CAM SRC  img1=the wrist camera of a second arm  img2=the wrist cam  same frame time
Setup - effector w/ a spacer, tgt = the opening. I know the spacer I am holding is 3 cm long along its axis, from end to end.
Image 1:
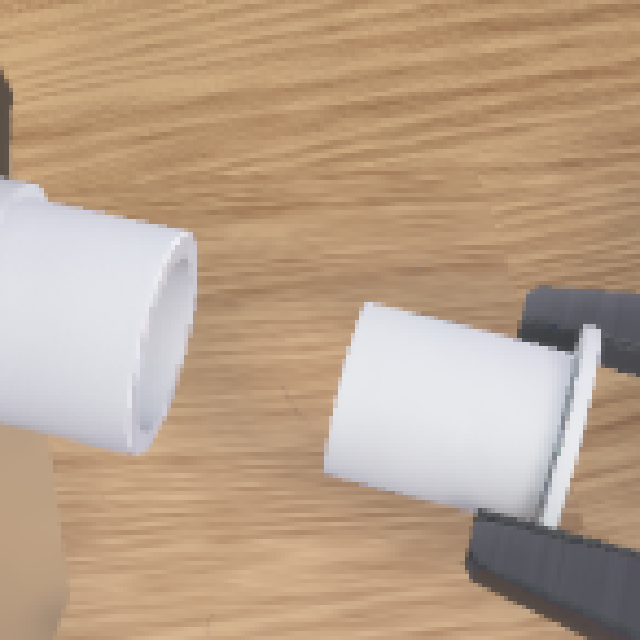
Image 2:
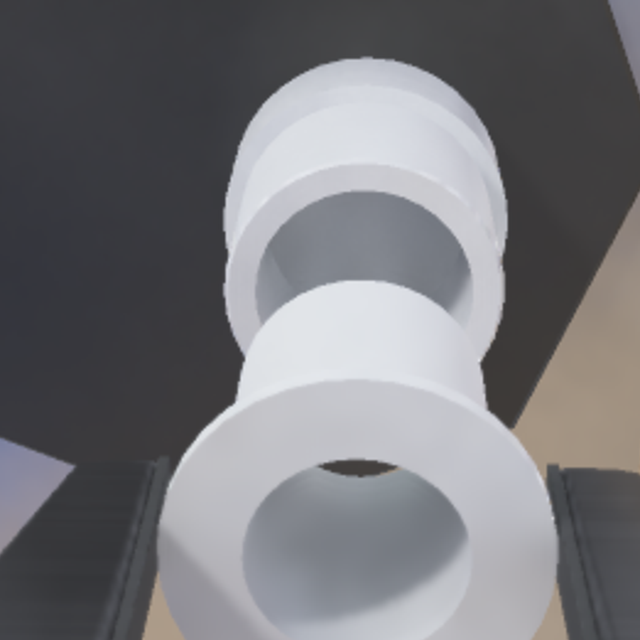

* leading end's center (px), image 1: x=347, y=388
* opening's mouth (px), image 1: x=165, y=344
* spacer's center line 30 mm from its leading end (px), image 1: x=569, y=445
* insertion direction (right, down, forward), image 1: [-0.96, -0.26, 0.14]
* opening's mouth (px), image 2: x=364, y=294
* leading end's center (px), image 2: x=361, y=393
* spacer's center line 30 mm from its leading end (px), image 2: x=356, y=559
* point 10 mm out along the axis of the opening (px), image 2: x=363, y=331
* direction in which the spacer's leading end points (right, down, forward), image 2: [0.02, -0.42, 0.91]
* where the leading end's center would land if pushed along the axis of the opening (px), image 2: x=363, y=294
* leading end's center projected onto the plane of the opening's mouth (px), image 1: x=165, y=344
